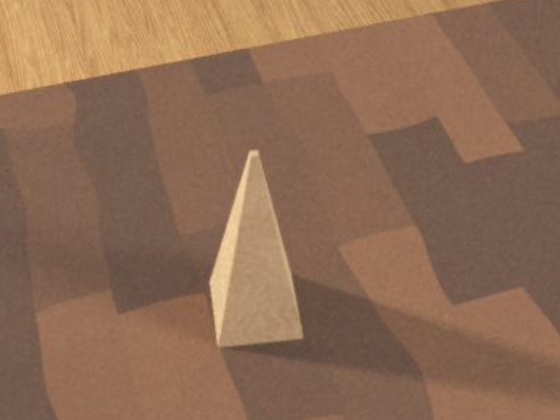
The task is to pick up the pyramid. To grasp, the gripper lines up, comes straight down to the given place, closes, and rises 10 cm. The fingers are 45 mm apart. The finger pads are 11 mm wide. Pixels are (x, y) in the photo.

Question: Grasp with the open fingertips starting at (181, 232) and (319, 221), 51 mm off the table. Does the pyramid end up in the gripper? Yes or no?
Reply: Yes
